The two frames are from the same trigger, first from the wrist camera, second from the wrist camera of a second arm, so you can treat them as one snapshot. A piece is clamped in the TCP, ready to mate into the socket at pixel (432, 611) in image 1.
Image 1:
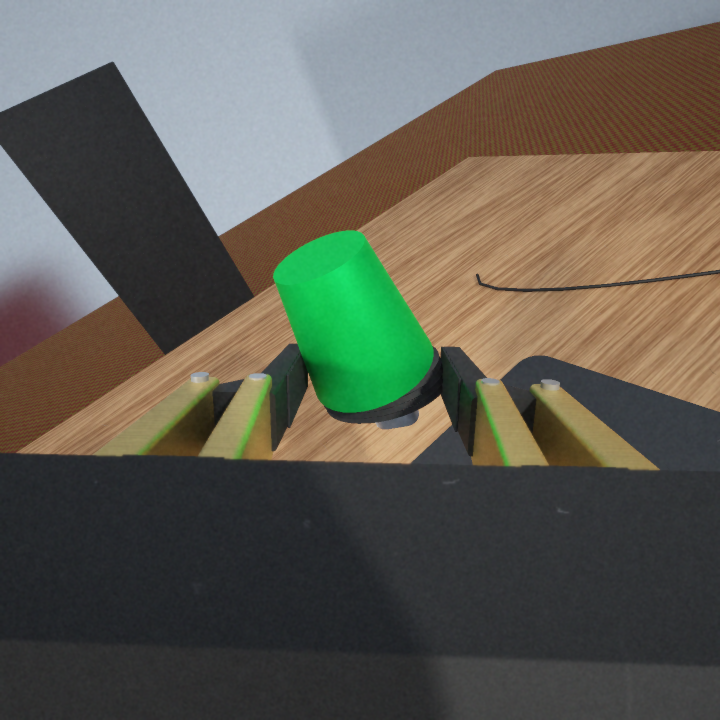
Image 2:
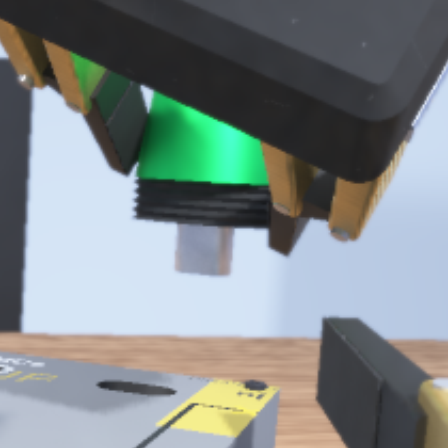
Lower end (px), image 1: [397, 419]
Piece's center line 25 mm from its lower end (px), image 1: [374, 372]
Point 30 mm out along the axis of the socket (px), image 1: [400, 560]
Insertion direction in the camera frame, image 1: [0.38, 0.75, 0.54]
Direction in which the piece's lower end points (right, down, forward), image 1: [0.37, 0.74, 0.56]
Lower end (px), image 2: [202, 273]
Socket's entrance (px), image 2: [136, 388]
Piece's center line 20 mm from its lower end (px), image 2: [207, 206]
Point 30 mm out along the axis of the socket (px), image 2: [144, 265]
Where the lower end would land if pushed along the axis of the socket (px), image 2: [195, 351]
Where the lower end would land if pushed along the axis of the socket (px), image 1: [417, 459]
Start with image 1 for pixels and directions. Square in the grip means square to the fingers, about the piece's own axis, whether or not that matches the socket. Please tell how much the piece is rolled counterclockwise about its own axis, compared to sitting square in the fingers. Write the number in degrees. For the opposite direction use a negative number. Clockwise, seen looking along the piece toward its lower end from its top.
-7
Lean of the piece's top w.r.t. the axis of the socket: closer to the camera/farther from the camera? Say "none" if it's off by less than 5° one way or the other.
none
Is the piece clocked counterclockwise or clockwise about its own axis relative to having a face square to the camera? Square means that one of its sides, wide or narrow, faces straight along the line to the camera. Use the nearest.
Clockwise
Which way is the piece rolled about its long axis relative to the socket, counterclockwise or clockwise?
Clockwise
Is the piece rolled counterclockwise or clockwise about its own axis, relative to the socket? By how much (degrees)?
8° clockwise
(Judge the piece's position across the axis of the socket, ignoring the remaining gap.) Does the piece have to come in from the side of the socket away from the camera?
Yes
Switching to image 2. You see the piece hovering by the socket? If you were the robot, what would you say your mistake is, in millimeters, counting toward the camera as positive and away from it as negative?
-60.4 mm
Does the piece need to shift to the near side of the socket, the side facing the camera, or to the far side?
near
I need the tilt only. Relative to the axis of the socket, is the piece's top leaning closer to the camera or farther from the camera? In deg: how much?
1° closer
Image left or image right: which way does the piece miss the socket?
Image right
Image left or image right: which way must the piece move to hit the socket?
Image left
